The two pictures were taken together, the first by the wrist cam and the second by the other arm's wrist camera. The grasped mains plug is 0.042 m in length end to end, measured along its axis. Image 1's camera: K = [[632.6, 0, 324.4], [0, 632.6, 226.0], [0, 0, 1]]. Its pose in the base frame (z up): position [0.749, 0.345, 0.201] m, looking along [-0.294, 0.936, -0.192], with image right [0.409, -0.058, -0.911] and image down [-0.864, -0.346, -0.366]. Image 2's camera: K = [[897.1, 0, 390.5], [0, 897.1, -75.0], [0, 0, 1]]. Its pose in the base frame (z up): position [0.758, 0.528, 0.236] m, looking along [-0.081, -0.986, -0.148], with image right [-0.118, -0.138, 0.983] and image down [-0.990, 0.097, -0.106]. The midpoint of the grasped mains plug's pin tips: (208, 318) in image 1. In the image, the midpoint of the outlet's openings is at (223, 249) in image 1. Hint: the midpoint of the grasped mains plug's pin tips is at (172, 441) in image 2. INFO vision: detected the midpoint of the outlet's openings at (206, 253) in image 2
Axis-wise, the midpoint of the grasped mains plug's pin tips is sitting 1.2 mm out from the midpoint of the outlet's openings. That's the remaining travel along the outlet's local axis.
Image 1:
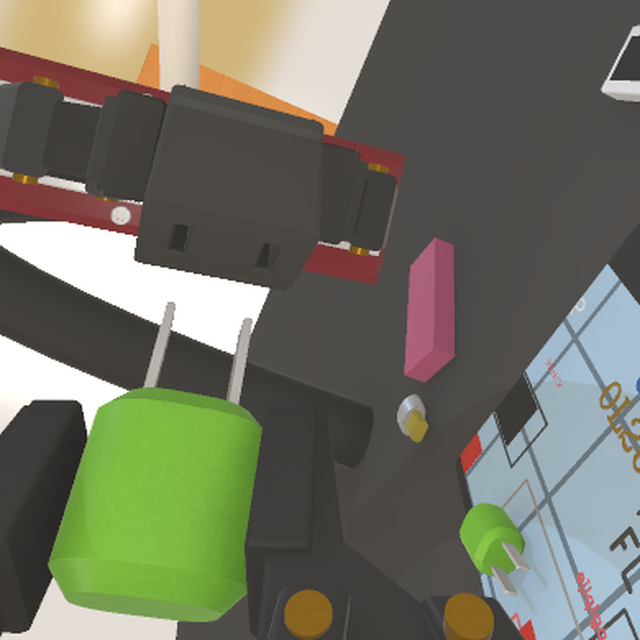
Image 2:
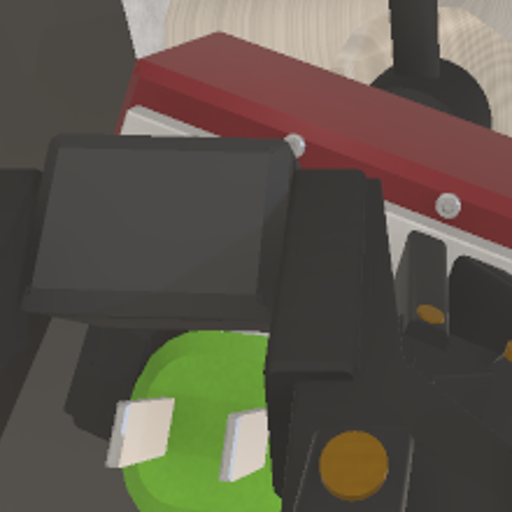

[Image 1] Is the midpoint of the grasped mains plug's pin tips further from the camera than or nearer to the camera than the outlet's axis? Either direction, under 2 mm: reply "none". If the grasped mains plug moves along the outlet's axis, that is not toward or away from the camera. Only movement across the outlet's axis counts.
Further
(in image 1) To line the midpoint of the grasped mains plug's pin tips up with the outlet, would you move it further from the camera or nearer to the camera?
Nearer
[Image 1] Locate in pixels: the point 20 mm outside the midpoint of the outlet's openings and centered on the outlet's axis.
(204, 380)
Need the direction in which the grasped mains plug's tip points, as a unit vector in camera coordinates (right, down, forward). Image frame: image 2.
[-0.09, -0.44, -0.89]
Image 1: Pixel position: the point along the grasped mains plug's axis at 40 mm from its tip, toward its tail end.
(148, 588)
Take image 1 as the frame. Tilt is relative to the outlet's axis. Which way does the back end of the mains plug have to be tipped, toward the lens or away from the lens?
Away from the lens
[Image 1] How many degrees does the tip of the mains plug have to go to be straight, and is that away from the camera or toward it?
2°, toward the camera
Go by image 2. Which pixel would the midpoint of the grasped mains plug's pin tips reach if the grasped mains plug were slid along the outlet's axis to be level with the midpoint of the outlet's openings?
(169, 441)
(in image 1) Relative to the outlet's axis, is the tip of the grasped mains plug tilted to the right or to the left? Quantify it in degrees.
Right, 3°
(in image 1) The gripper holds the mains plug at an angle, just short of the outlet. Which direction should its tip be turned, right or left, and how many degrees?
Left, 3 degrees
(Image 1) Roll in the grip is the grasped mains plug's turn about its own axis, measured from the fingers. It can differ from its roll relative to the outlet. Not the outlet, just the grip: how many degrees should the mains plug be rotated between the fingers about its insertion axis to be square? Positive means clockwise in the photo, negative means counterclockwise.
-15°
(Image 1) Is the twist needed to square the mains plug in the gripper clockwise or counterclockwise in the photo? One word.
counterclockwise
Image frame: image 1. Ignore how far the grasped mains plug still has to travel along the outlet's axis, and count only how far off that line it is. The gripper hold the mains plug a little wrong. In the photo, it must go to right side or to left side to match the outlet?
Right side
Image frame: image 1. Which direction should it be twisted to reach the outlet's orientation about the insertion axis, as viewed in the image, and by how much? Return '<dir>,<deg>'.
clockwise,4
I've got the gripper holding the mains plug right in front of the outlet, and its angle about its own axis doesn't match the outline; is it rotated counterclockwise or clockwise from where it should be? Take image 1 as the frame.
It's rotated 4° counterclockwise from where it should be.
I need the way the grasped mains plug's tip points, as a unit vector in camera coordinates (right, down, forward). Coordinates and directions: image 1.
[0.08, -0.77, 0.63]
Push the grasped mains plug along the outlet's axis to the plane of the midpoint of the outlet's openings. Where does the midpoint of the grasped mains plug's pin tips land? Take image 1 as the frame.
(209, 311)
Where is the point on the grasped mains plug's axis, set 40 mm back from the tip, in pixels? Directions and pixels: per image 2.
(254, 420)
